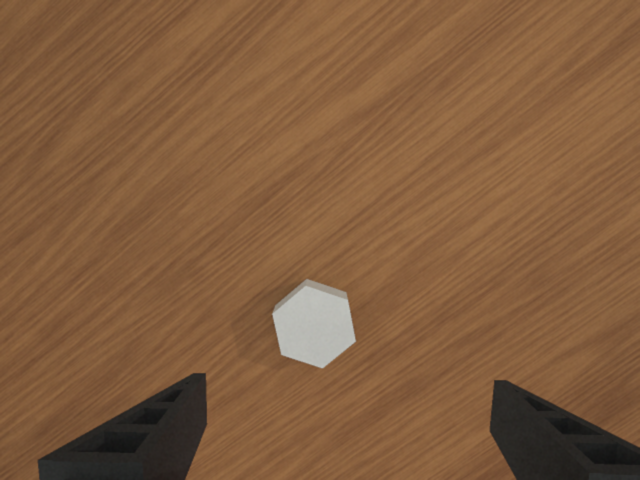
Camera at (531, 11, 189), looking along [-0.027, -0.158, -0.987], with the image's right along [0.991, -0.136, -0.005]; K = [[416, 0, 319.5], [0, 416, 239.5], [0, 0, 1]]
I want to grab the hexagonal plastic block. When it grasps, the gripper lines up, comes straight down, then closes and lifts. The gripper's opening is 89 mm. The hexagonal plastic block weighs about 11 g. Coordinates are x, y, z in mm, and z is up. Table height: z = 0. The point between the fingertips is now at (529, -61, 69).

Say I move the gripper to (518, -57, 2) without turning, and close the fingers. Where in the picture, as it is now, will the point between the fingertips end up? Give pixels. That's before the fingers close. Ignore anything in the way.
(314, 320)

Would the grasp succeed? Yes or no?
Yes
